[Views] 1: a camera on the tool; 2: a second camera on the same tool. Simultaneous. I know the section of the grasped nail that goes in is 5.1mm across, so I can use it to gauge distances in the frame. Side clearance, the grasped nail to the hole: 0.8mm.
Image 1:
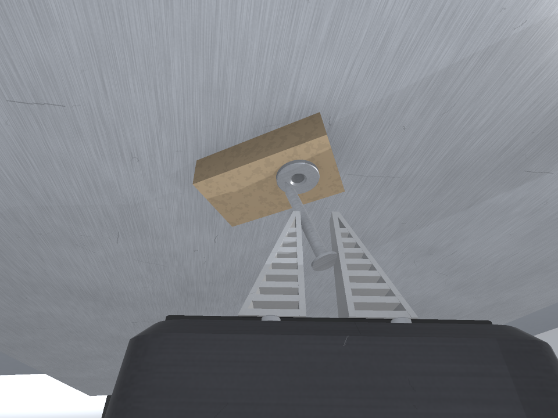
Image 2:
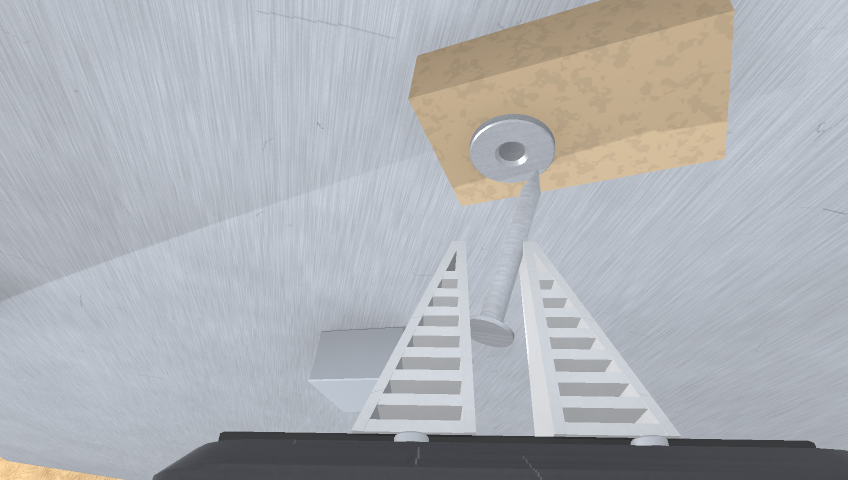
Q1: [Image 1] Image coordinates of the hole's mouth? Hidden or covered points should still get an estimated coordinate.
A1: (298, 179)
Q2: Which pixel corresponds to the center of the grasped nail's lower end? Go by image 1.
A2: (285, 182)
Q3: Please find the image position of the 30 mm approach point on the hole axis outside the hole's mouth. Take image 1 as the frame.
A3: (306, 227)
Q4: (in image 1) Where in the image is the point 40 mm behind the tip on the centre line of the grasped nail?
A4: (317, 245)
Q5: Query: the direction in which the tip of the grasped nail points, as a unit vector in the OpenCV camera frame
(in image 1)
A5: [-0.30, -0.71, 0.64]
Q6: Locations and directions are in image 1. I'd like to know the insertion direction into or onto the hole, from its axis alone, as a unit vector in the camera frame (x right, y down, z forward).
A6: [-0.08, -0.77, 0.63]
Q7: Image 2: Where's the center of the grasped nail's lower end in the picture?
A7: (537, 171)
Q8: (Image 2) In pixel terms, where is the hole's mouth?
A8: (511, 154)
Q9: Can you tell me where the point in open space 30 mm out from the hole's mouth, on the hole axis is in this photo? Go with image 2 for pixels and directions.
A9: (511, 246)
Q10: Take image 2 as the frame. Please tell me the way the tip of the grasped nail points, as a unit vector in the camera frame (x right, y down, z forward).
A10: [0.34, -0.78, 0.54]
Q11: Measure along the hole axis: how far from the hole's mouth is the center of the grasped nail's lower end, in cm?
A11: 0.33 cm
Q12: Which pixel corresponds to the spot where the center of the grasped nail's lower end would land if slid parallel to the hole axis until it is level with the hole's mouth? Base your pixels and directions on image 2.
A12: (537, 162)
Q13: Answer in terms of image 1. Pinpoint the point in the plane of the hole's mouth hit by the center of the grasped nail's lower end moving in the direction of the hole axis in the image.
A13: (284, 177)
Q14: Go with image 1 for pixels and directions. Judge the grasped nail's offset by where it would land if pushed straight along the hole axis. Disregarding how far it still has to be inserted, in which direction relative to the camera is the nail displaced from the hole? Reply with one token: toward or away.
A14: toward
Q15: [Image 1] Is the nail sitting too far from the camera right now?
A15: No
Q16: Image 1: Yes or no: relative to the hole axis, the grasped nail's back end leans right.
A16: Yes
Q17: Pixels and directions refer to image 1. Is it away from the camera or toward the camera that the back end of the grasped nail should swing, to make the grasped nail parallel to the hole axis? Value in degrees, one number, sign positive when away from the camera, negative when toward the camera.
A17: 1
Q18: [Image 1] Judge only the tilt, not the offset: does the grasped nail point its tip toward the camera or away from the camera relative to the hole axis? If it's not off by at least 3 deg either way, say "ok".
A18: ok
